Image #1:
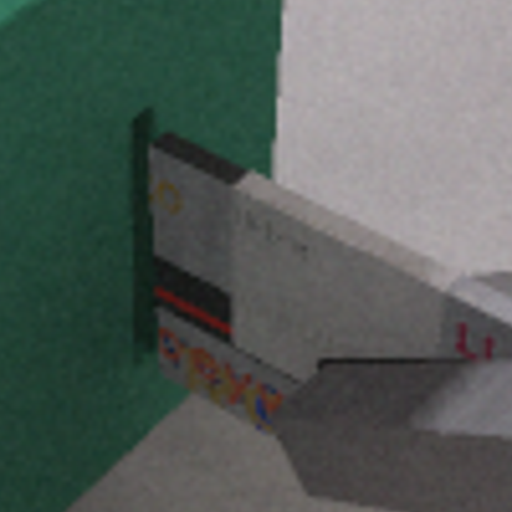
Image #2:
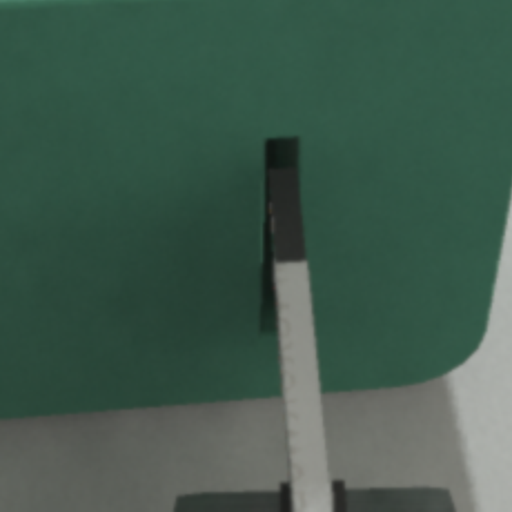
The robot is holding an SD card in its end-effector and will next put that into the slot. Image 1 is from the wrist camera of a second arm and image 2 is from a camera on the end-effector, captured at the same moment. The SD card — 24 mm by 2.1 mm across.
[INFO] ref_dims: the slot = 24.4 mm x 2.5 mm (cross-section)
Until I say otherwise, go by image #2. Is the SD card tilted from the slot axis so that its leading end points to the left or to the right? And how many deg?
Right, 2.2°

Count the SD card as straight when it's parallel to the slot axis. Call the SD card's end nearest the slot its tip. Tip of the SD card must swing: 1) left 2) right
1

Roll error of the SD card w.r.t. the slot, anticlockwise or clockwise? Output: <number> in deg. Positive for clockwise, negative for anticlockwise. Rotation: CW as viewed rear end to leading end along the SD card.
-3.3

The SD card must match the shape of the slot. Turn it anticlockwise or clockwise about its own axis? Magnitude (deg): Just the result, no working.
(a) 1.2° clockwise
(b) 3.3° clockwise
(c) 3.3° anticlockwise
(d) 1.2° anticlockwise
b

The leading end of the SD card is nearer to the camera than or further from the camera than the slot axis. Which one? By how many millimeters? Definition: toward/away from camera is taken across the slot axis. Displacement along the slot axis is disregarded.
Further, 1 mm

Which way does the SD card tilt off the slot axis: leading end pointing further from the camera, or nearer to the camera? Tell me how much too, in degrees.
Further, 0.3°
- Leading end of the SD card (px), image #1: (161, 258)
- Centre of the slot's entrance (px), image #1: (143, 243)
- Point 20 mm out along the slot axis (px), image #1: (363, 350)
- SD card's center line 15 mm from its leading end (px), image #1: (319, 342)
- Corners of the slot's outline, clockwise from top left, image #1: (132, 121), (153, 105), (153, 349), (135, 366)
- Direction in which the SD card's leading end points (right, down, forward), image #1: [-0.75, -0.46, 0.48]
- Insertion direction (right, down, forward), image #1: [-0.77, -0.44, 0.46]
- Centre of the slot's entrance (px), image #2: (279, 242)
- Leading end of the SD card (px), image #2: (287, 267)
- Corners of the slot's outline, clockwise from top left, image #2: (265, 139), (300, 137), (290, 333), (260, 335)
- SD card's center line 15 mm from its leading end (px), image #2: (304, 464)
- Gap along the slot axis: 1 mm
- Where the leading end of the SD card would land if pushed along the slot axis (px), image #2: (285, 251)
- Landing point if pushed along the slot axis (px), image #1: (148, 251)

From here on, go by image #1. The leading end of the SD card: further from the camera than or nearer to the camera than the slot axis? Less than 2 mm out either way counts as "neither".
neither

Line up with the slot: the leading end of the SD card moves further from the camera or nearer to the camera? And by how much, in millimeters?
Nearer, 1 mm
